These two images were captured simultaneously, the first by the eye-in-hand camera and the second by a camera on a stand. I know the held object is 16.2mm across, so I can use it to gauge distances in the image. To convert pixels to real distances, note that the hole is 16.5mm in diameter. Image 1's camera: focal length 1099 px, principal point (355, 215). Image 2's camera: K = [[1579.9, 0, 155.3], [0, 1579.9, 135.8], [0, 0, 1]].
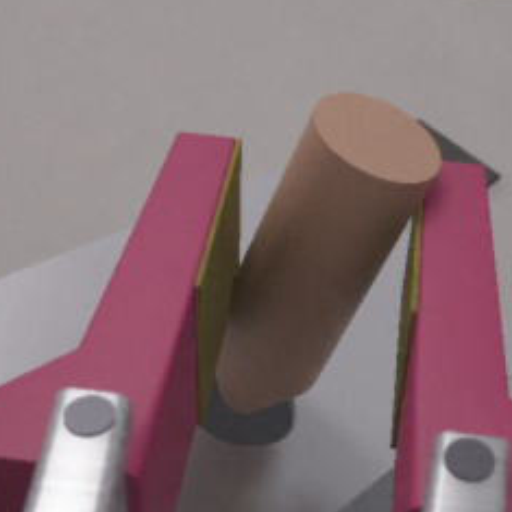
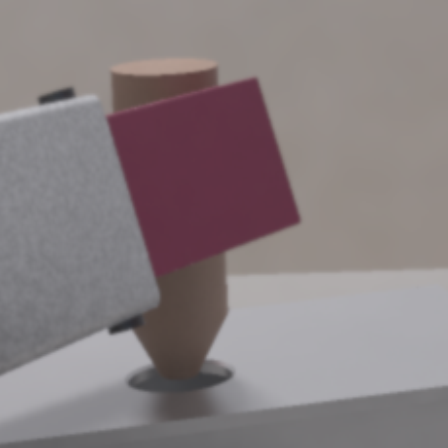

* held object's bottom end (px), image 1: (241, 396)
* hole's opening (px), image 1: (241, 397)
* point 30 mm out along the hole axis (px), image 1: (307, 244)
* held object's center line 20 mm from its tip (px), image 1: (291, 301)
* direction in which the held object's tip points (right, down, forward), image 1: [-0.39, 0.72, 0.58]
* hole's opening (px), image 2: (180, 375)
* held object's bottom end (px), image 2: (179, 373)
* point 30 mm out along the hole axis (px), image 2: (163, 186)
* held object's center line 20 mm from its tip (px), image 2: (173, 249)
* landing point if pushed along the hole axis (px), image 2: (179, 375)
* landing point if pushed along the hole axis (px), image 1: (240, 397)

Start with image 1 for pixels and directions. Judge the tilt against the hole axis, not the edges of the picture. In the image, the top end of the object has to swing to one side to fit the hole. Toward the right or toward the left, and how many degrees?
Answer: Toward the left, 3°

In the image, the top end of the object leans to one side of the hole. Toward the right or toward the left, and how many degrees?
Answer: Toward the right, 3°

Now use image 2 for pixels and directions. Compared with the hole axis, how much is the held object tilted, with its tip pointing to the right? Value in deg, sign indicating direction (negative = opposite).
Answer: -2
